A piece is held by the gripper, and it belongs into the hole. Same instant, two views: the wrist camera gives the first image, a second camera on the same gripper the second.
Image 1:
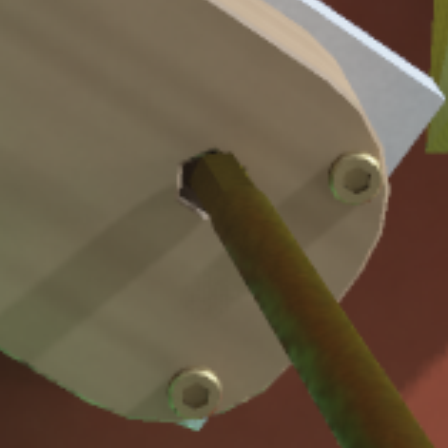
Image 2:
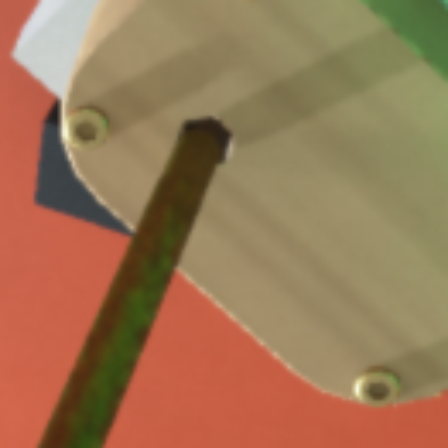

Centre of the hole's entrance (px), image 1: x=210, y=183
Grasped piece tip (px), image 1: x=217, y=176
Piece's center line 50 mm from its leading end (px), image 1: x=365, y=412
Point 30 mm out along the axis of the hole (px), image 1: x=250, y=311
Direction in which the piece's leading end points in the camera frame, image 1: [-0.35, -0.28, 0.90]
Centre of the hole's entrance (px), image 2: x=205, y=141
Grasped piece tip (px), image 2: x=198, y=148
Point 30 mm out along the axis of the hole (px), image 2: x=171, y=300
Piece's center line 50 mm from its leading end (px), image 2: x=78, y=428
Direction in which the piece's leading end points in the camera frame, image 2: [0.33, -0.52, 0.79]
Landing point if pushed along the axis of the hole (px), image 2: x=199, y=146
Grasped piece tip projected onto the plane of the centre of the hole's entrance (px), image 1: x=217, y=175
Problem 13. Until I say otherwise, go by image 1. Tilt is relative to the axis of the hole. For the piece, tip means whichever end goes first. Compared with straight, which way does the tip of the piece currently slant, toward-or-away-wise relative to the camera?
Toward the camera
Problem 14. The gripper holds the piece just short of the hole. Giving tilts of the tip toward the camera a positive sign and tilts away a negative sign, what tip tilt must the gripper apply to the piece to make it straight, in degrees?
-2°
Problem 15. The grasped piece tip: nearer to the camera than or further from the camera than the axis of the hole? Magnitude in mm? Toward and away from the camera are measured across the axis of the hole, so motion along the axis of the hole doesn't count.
Nearer, 0.5 mm
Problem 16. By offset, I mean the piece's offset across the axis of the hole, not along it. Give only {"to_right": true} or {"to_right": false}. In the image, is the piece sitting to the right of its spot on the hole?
{"to_right": true}
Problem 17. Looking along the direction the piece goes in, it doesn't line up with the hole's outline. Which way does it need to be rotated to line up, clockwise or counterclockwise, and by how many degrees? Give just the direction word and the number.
counterclockwise 20
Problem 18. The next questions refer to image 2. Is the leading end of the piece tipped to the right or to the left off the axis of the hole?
Right
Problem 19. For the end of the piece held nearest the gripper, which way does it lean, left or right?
left
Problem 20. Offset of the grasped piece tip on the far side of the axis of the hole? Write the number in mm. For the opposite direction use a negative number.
0.7
